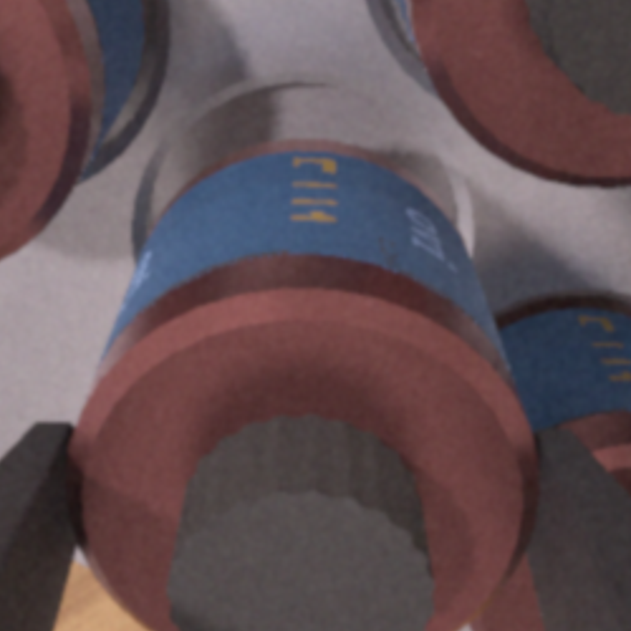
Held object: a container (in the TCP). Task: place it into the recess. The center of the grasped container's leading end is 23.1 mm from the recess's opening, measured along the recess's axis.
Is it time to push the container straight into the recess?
Yes. It's lined up and straight, so push it straight in.
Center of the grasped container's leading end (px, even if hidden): (305, 298)
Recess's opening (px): (302, 245)
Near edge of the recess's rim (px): (303, 85)
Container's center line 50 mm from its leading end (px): (302, 515)
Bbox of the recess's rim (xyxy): [144, 85, 460, 383]
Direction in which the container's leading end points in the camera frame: [0.01, -0.49, 0.87]
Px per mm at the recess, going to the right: 6.4
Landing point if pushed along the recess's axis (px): (305, 237)
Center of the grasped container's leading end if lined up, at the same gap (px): (301, 307)
